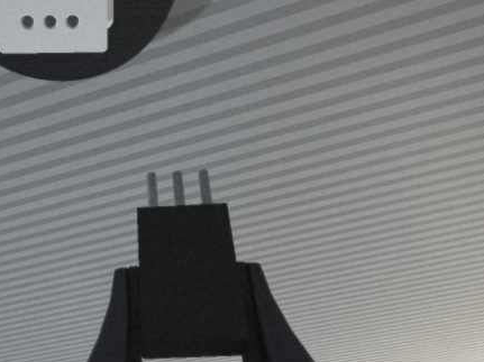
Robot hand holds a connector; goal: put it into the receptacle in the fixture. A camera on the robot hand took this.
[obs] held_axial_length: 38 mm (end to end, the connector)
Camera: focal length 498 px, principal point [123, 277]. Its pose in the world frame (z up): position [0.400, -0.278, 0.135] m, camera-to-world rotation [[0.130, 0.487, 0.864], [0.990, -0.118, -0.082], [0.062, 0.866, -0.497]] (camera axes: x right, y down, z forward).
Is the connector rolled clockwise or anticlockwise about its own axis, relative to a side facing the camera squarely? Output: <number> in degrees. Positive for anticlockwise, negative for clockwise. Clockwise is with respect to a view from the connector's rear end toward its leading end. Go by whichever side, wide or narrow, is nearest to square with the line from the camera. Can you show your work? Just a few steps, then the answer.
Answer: Across its leading end, its midline runs from [146, 175] to [207, 172]
Square to the camera, that would run from [146, 177] to [207, 170]
So it's rolled about 5° clockwise
So: -5
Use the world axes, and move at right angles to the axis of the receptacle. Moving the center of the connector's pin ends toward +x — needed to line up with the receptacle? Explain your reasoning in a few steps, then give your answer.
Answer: Move to the right ≈ -24.4 mm, along [0.10, 1.00, 0.00]
Move away from the viewer ≈ -6.8 mm, along [1.00, -0.10, 0.00]
x: -24.4 × 0.1 + -6.8 × 1.0 = -9.2 mm
So: no
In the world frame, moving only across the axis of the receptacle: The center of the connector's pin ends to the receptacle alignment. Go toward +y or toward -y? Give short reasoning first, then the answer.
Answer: Move to the right ≈ -24.4 mm, along [0.10, 1.00, 0.00]
Move away from the viewer ≈ -6.8 mm, along [1.00, -0.10, 0.00]
y: -24.4 × 1.0 + -6.8 × -0.1 = -23.7 mm
So: -y
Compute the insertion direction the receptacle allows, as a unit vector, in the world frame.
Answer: [0.00, 0.00, -1.00]
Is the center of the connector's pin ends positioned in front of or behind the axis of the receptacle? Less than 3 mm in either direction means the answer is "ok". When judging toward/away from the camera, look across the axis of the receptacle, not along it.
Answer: behind
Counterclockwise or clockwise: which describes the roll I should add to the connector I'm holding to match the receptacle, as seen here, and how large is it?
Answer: Clockwise, 5°.
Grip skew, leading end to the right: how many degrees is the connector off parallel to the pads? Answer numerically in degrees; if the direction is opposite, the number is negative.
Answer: 0
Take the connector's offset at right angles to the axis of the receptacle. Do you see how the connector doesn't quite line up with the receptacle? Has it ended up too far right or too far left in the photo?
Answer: It's ended up too far right.
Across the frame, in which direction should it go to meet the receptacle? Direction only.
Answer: left
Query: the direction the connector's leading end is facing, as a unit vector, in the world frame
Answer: [0.06, 0.04, -1.00]
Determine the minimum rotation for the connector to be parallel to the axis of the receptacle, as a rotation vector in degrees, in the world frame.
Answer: [-3, 3, 0]
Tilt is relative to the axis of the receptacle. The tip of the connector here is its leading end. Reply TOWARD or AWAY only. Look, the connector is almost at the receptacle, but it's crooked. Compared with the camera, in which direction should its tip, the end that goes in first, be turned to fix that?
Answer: TOWARD
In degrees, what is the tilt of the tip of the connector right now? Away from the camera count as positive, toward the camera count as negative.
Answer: +3°
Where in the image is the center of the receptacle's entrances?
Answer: [50, 22]
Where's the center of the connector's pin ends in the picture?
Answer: [177, 174]
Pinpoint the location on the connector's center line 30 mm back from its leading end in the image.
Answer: [189, 306]
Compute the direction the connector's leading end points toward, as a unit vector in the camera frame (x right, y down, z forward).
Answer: [-0.01, -0.84, 0.54]
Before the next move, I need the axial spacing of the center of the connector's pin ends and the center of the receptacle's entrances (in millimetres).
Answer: 41.5 mm
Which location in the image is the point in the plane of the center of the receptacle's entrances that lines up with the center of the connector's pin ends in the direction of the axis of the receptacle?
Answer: [157, 41]
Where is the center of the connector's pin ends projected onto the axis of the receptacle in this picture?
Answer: [47, 158]
